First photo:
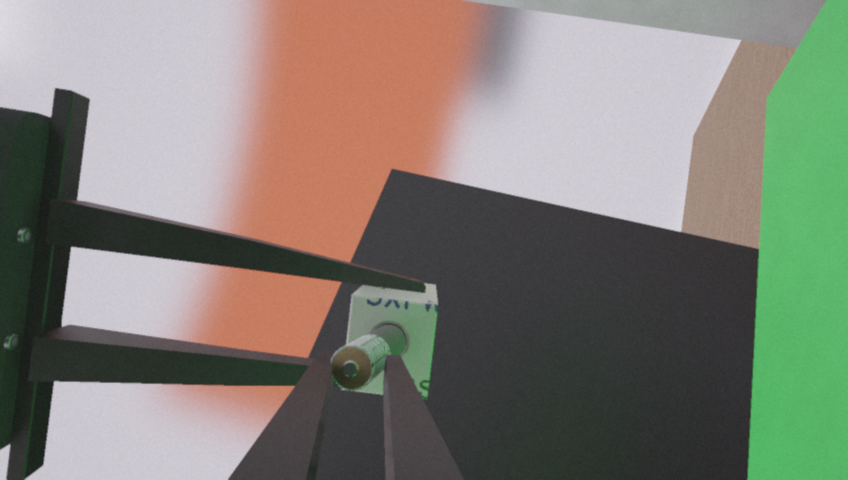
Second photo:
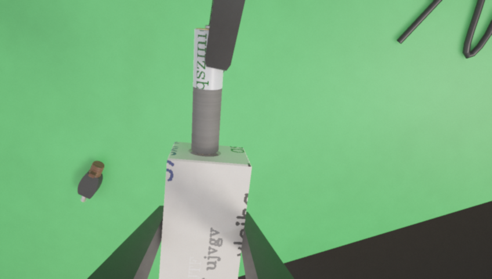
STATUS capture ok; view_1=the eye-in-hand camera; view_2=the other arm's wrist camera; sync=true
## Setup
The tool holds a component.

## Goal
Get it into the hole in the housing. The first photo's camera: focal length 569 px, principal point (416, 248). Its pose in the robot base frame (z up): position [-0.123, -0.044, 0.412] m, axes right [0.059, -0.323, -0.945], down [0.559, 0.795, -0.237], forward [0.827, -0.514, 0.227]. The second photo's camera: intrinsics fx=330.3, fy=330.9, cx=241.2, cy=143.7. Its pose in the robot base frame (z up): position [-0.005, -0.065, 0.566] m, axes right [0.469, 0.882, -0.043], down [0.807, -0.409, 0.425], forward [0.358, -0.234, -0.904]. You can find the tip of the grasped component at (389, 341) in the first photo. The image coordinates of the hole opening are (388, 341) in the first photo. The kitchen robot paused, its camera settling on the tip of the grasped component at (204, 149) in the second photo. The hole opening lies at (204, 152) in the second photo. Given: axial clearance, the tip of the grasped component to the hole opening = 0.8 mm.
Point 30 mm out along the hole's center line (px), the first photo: (380, 364)
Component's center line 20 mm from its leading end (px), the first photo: (374, 351)
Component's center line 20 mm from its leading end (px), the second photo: (207, 98)
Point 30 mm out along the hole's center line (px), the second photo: (212, 72)
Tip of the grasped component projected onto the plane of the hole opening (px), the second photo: (204, 151)
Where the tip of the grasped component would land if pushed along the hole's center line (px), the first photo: (389, 341)

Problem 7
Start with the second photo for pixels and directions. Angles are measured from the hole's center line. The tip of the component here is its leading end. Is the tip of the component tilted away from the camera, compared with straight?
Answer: Yes

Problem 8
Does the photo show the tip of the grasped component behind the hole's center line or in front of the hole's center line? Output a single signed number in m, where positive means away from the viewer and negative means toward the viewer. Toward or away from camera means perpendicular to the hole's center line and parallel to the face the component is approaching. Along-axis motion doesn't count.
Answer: 0.000

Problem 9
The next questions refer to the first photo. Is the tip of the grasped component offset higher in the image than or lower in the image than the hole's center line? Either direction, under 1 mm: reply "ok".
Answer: ok

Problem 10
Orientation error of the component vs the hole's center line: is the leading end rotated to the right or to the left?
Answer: Right

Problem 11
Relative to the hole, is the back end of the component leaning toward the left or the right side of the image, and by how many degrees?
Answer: Toward the left side, 7.3 degrees
